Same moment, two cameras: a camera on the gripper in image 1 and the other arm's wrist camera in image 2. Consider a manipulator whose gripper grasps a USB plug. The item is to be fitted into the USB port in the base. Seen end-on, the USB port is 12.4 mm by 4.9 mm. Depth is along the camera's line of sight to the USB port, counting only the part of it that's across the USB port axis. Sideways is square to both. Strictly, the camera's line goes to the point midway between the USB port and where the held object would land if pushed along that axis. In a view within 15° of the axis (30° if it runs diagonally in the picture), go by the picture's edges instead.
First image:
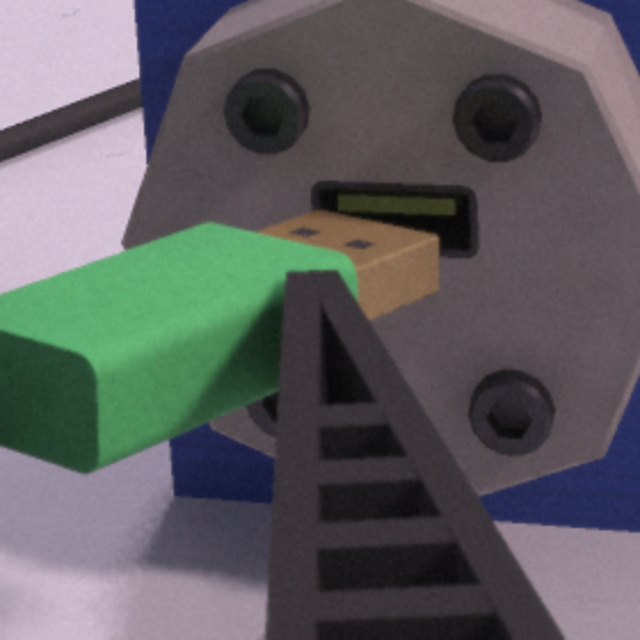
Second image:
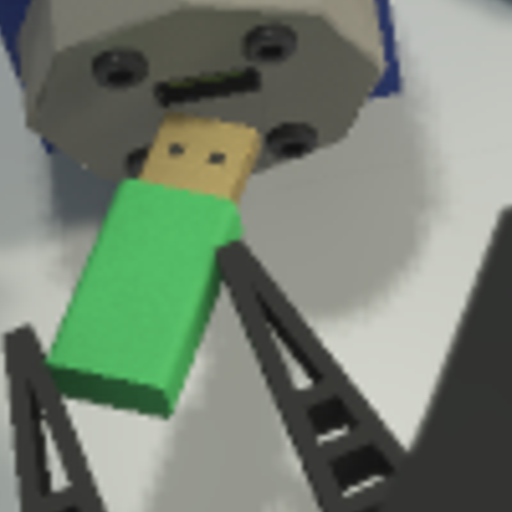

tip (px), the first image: (377, 249)
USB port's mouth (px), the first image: (394, 219)
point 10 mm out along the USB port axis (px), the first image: (366, 268)
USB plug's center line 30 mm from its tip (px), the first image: (111, 353)
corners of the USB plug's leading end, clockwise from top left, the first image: (317, 208), (440, 234), (441, 292), (318, 263)
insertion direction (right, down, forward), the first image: [0.28, -0.21, 0.94]
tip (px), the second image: (213, 128)
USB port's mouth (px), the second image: (208, 86)
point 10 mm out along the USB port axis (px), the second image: (217, 154)
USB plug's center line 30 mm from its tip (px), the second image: (133, 326)
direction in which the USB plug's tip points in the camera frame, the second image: [0.22, -0.79, 0.58]
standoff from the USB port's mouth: 6 mm
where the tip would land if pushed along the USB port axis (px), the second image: (208, 86)
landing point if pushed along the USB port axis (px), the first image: (394, 219)
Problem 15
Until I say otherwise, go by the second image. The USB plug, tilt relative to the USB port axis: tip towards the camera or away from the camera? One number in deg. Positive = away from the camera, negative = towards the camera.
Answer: 5
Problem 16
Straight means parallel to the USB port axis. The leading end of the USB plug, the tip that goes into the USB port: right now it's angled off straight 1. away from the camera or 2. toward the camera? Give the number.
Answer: 1
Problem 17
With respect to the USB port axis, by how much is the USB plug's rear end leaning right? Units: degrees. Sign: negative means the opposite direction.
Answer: -25
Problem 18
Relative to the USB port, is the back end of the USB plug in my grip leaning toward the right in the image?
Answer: No
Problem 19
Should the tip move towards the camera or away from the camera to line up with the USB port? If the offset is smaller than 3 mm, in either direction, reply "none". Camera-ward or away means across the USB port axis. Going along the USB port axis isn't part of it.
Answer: none
